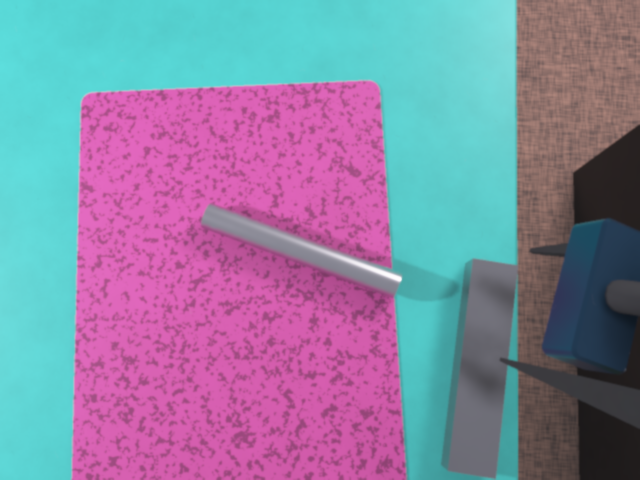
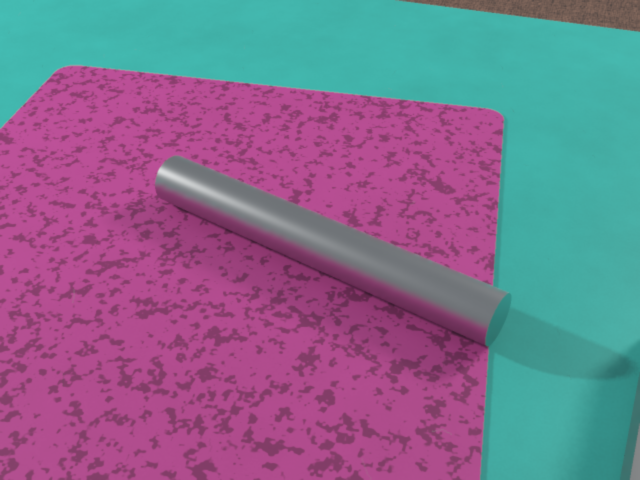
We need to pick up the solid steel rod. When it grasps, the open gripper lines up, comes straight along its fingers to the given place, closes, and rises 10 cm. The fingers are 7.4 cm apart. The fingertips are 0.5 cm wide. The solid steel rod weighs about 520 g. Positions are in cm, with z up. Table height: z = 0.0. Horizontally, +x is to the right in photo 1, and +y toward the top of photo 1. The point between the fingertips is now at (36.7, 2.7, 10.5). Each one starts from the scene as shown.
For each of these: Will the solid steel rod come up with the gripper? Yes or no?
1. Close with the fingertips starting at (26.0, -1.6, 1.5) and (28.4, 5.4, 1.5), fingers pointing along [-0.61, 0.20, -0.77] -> No
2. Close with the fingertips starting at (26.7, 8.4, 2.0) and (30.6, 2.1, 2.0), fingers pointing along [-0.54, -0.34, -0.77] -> No
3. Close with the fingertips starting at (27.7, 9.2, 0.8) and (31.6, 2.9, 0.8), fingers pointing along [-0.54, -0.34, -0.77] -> No
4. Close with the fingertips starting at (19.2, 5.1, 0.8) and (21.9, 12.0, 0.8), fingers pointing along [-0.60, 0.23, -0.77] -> Yes
